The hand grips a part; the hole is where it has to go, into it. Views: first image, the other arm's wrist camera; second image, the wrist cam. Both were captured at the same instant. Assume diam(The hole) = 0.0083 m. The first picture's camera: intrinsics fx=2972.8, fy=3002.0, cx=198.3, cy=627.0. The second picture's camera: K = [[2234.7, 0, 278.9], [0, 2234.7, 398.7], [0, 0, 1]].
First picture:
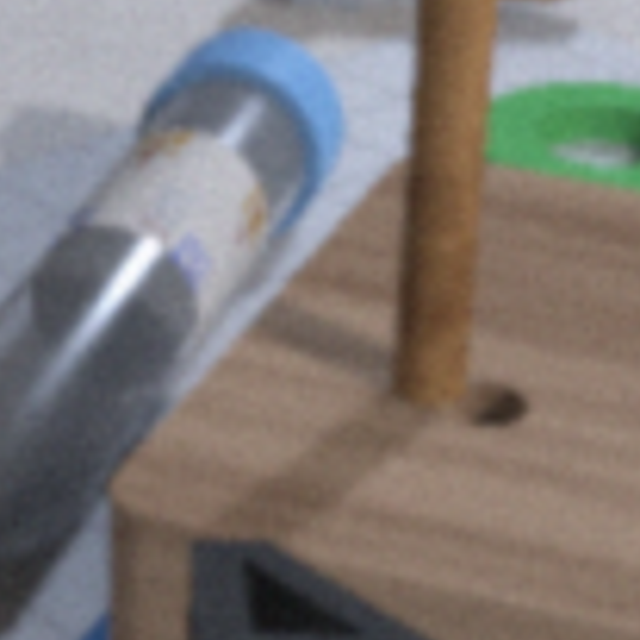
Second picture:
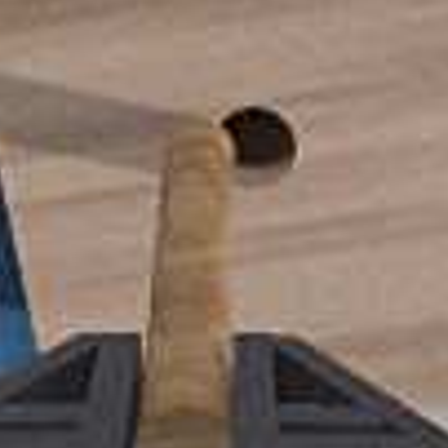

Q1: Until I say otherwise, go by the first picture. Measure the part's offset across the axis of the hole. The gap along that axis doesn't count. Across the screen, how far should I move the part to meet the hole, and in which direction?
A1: 5.0 mm to the right
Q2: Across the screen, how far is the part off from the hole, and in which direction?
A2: 5.0 mm to the left
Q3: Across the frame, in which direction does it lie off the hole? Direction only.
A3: left
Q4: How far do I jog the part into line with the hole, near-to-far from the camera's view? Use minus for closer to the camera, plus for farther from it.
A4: -1.9 mm
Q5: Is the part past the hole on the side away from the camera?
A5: Yes
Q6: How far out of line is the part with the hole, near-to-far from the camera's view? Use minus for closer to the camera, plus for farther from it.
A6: +1.9 mm
